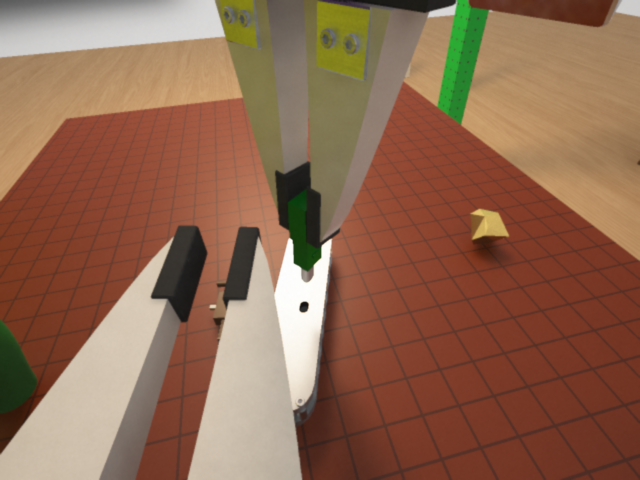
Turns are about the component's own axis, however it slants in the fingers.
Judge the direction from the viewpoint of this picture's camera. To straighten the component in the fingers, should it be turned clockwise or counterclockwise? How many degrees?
clockwise, 5.7°
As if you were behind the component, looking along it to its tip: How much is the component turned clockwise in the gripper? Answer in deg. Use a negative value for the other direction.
-5.7
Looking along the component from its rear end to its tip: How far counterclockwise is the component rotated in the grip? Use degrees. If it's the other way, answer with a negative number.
5.7
